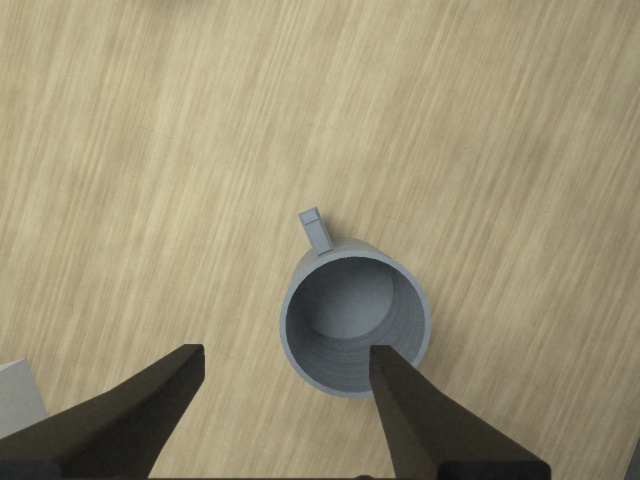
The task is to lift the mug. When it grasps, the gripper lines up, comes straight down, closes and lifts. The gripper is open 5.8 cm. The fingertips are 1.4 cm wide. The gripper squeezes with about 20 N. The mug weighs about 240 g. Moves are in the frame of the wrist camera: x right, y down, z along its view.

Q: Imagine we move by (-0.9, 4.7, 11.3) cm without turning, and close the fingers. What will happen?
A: A finger hits the mug on the way in.

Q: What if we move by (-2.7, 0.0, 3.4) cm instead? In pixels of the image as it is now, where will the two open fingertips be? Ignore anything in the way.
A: (170, 335) and (298, 335)

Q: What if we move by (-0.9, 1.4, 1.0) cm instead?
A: (190, 388) and (342, 388)
